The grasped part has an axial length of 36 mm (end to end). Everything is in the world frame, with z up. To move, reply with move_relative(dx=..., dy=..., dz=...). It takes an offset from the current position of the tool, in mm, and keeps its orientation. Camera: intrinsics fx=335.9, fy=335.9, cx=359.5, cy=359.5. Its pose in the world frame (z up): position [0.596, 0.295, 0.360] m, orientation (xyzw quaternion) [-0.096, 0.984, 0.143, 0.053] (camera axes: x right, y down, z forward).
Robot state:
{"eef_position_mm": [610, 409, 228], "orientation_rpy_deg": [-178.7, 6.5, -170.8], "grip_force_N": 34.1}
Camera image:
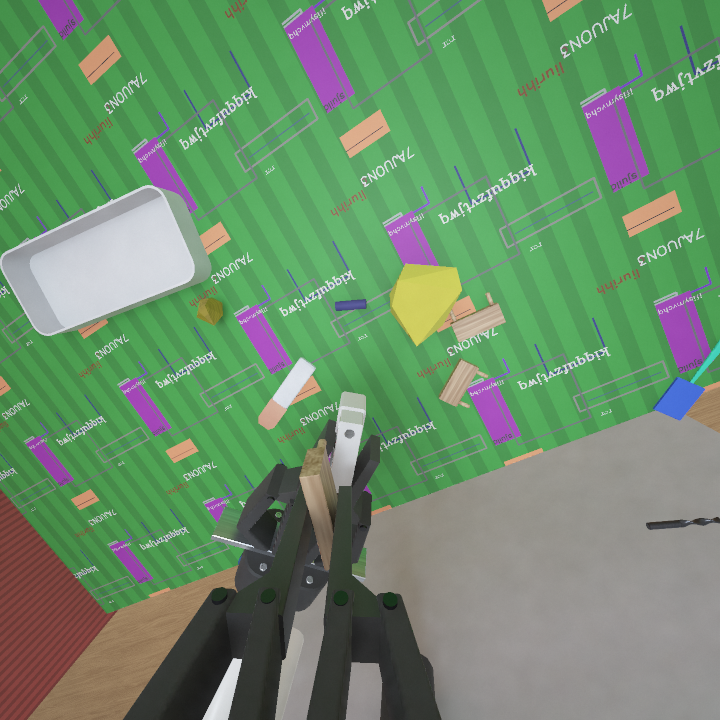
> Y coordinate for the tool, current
409
